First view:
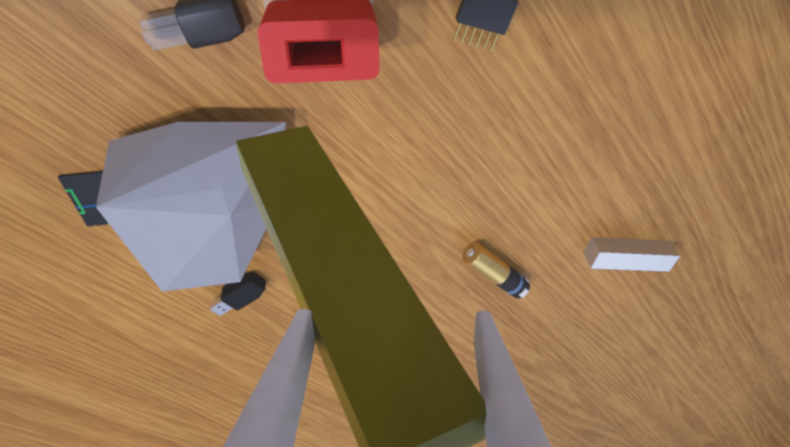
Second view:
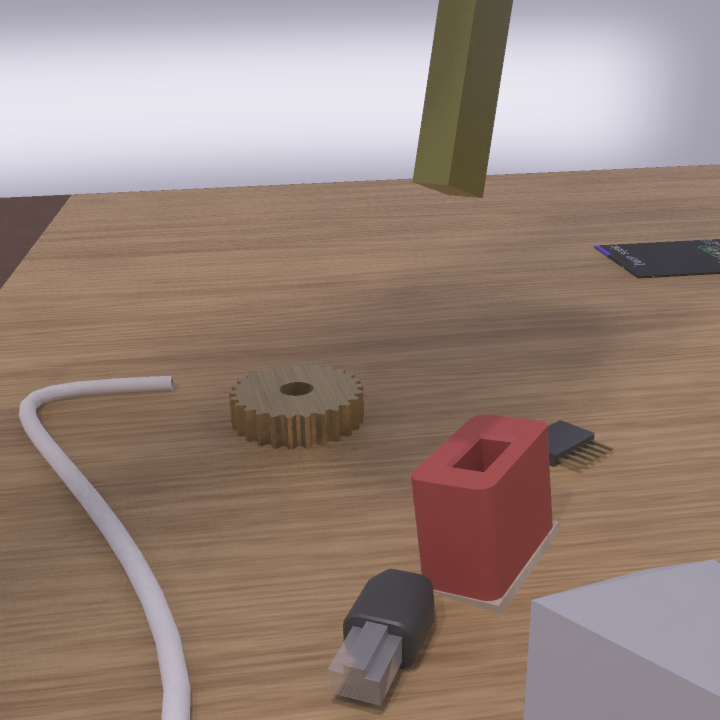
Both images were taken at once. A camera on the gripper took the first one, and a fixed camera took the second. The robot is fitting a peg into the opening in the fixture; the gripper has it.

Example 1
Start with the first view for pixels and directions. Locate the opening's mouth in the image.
[315, 54]

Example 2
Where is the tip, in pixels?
[274, 147]

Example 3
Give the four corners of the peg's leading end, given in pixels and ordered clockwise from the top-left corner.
[235, 140], [307, 125], [310, 152], [241, 168]

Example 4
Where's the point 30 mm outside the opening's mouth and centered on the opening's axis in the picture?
[313, 84]

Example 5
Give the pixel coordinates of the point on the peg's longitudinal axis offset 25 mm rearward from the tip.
[303, 202]

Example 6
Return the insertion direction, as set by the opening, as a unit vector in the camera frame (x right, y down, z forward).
[-0.11, -0.58, 0.81]

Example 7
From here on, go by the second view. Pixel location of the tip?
[448, 190]

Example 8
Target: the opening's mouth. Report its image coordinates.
[481, 451]

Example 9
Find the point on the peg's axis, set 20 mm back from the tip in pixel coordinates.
[462, 99]

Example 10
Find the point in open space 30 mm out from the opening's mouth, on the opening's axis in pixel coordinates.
[472, 341]

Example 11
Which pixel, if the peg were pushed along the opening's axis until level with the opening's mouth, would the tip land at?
[471, 468]

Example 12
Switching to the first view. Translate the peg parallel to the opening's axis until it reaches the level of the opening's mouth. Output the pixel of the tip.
[290, 59]

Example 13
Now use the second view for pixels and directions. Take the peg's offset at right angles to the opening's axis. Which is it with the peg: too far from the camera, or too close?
Too close to the camera, 9 mm.

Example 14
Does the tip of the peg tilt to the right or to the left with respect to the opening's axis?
Left

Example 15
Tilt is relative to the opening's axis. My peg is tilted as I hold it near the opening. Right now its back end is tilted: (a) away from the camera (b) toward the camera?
a

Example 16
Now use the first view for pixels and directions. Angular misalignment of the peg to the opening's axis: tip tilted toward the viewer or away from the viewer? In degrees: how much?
1° toward
